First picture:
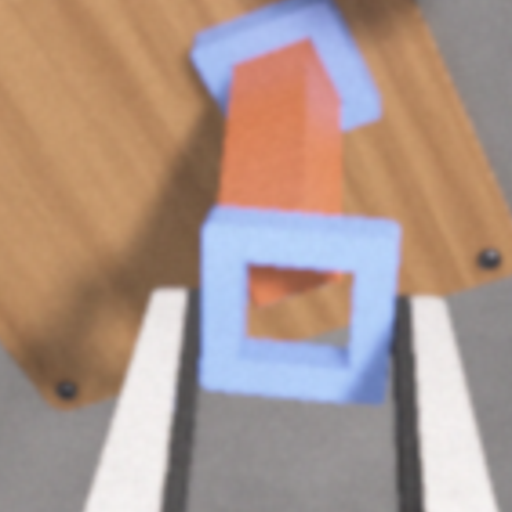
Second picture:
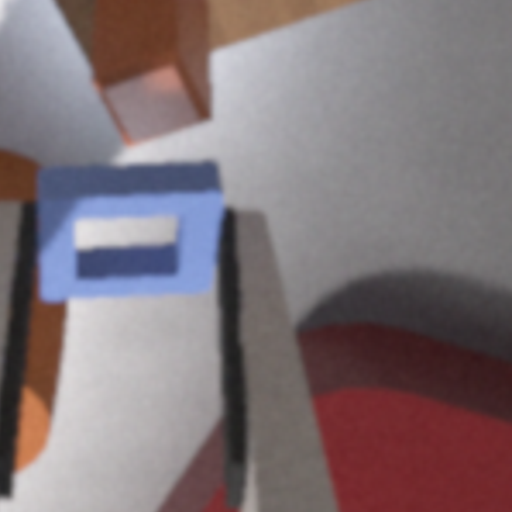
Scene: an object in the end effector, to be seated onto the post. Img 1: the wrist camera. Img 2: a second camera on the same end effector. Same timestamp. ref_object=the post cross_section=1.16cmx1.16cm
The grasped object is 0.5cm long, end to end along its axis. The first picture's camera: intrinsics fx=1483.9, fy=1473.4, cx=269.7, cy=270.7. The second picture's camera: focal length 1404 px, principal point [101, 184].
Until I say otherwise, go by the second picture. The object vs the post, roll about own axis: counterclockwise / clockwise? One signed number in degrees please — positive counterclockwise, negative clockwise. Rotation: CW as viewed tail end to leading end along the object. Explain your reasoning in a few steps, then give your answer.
Across its leading end, its midline runs from [38, 219] to [212, 211]
Matched to the post, that would run from [47, 240] to [207, 189]
So it's rolled about 25° clockwise
So: -25

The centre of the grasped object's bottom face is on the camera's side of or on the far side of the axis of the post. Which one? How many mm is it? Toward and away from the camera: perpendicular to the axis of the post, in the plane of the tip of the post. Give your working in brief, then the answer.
The second picture: leading end at [125, 215], post at [152, 106]
The first picture: leading end at [301, 296], post at [278, 269]
Let g be the gap along the axis, d the offset away from the second picture's camera, and s the offset to the right in the second picture
s ≈ -2.9 mm
In the second picture it looks 12.9 mm out along the axis: 0.6 g + 0.8 d + 0.01 s = 12.9
In the first picture it looks 2.9 mm out along the axis: 0.64 g - 0.76 d + 0.03 s = 2.9
Solving: g = 12.6 mm, d = 6.7 mm
So: 6.7 mm to the far side

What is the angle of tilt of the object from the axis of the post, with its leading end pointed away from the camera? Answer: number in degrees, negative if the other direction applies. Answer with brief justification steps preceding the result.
If it were straight, the object would be seen about 41° from end-on
It's seen about 55° from end-on
Its tail end leans 55 - 41 = 14° away from the camera, so its leading end points towards the camera
So: -14

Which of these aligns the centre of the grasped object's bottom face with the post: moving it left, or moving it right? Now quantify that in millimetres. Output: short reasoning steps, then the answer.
Leading end at [125, 215], post at [152, 106]
Gap along the axis ≈ 12.6 mm
Pushed straight on, it lands at [128, 148]
Its miss has a component of 23.4 px left
Scale that way ≈ 8.05 px/mm
Offset = 23.4 / 8.05 = 2.9 mm
So: 2.9 mm right
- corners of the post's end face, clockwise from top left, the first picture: [228, 253], [297, 231], [327, 284], [260, 305]
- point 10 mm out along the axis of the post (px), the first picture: [275, 324]
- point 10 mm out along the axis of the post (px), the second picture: [151, 157]
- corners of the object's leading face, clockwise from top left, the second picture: [36, 165], [219, 157], [206, 259], [40, 267]
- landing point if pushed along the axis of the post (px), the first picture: [303, 226]
